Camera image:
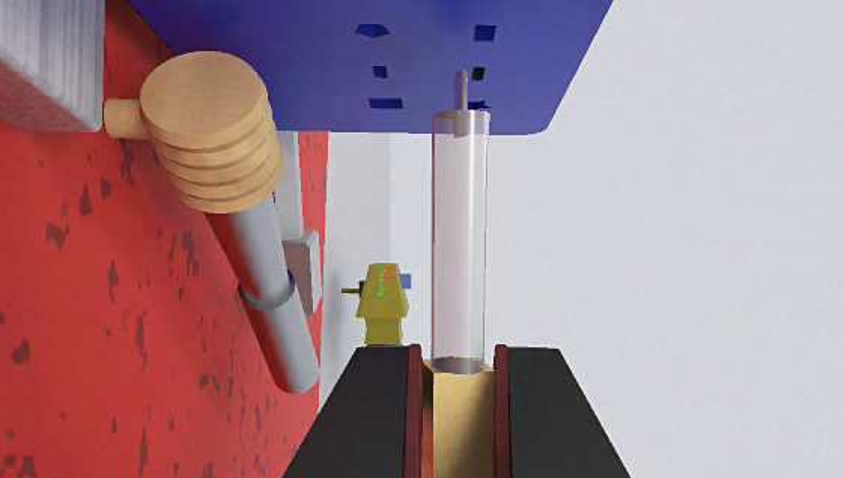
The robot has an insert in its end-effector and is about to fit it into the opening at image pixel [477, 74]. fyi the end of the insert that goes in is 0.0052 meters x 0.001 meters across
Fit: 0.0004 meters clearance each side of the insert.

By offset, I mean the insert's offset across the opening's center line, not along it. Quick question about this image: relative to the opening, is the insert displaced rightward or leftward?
It's displaced leftward.
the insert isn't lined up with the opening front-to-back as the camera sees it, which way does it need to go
back, away from the camera
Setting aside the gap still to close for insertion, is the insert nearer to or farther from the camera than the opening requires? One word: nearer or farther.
nearer
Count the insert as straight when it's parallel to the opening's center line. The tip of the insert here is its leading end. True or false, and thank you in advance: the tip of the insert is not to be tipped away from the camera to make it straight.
False
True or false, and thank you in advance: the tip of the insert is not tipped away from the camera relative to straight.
True
